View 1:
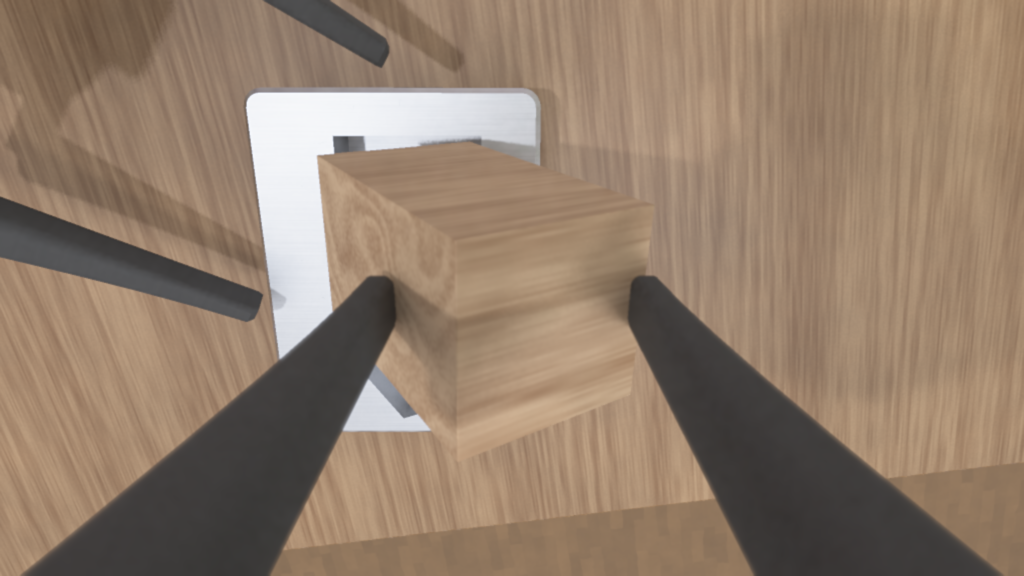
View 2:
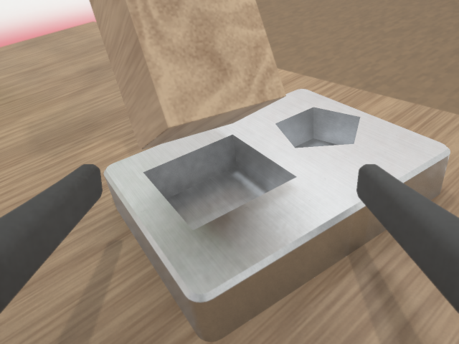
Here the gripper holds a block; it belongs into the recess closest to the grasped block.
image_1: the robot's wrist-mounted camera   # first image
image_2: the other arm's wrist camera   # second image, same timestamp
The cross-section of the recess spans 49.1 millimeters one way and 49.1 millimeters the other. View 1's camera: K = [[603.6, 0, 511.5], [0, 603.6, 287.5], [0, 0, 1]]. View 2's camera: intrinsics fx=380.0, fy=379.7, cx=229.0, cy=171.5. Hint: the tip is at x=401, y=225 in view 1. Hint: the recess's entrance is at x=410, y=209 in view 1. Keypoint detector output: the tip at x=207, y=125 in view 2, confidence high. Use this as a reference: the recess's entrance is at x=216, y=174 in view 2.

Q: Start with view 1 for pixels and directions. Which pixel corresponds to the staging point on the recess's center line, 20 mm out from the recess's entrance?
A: x=400, y=221
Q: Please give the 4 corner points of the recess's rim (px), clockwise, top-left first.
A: x=332, y=135, x=481, y=135, x=483, y=277, x=345, y=277
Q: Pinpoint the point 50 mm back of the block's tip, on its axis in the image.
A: x=485, y=282
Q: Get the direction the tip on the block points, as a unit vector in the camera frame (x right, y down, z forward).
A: [-0.55, -0.35, 0.76]
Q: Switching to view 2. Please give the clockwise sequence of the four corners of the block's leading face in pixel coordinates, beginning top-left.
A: x=140, y=150, x=168, y=128, x=286, y=96, x=233, y=123
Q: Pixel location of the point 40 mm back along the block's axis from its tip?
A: x=175, y=29
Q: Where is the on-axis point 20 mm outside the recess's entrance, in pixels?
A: x=209, y=134
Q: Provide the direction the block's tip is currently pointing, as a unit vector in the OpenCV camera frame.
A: [0.31, 0.95, 0.04]
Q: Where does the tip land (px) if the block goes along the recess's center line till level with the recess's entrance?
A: x=215, y=173
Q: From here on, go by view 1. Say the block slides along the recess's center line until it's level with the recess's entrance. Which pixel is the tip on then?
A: x=413, y=210
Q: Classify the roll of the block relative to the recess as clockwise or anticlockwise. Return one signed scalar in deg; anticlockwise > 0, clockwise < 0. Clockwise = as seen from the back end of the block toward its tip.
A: 0
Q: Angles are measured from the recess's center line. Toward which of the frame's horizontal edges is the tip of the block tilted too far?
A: Toward the top edge
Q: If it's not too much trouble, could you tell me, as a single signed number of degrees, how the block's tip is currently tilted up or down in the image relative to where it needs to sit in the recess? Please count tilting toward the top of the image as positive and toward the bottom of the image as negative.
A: +5°
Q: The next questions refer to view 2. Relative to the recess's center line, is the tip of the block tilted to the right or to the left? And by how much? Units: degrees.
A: right, 9 degrees
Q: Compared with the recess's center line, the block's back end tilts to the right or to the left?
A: left
